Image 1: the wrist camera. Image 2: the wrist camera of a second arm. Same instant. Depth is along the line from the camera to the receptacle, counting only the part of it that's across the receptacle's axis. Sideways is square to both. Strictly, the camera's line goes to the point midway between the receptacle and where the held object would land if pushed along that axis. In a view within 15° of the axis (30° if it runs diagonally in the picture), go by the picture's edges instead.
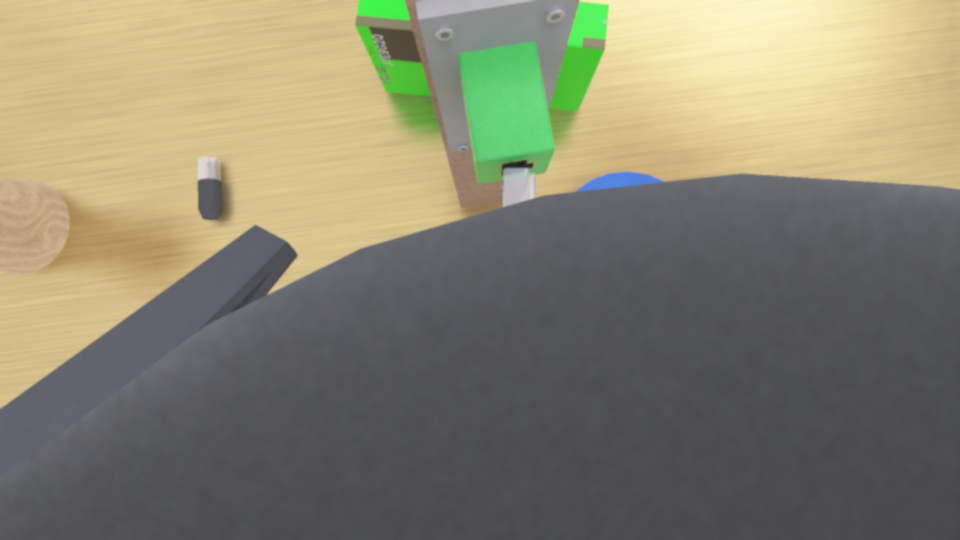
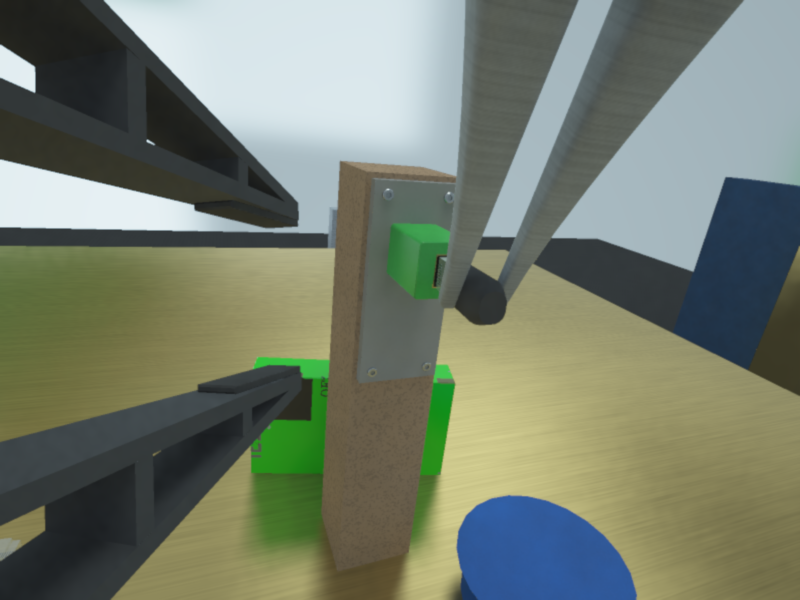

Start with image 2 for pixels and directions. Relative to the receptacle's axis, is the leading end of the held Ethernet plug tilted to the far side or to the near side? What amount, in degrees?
10 degrees to the far side
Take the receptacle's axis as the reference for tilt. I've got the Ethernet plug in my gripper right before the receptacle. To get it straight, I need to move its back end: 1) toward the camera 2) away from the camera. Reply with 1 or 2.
2
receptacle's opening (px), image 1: (513, 168)
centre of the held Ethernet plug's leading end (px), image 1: (514, 175)
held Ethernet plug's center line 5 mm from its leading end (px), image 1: (515, 192)
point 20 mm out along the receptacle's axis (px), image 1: (525, 237)
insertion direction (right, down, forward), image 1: [-0.16, -0.98, 0.10]
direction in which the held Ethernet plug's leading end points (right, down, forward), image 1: [-0.01, -0.99, 0.17]
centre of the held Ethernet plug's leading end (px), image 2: (446, 273)
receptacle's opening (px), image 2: (443, 271)
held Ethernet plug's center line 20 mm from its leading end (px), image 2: (466, 288)
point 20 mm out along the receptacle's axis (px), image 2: (470, 290)
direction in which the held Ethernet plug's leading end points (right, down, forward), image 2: [-0.22, -0.29, 0.93]
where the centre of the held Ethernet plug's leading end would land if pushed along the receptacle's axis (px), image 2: (443, 271)
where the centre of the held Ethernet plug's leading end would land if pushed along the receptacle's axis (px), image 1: (513, 168)
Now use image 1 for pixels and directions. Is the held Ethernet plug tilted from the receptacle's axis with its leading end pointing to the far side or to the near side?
far side
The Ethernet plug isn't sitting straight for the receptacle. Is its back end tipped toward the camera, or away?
Toward
